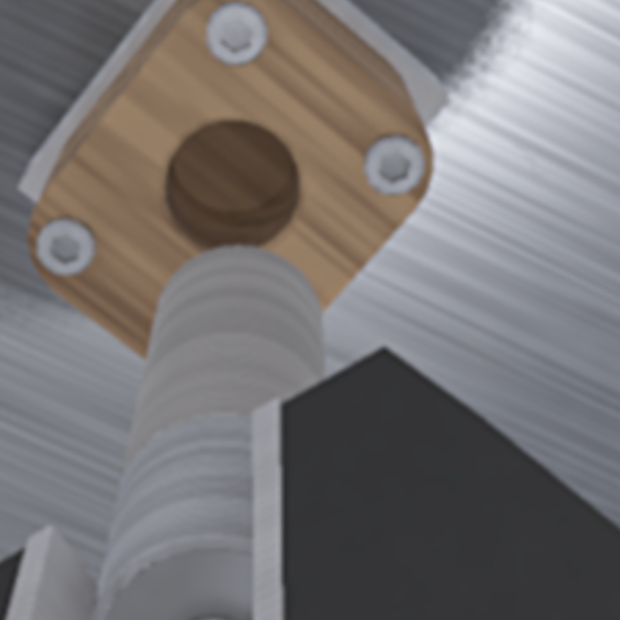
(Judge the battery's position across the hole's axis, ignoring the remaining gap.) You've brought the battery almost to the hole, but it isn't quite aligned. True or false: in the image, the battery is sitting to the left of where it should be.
False
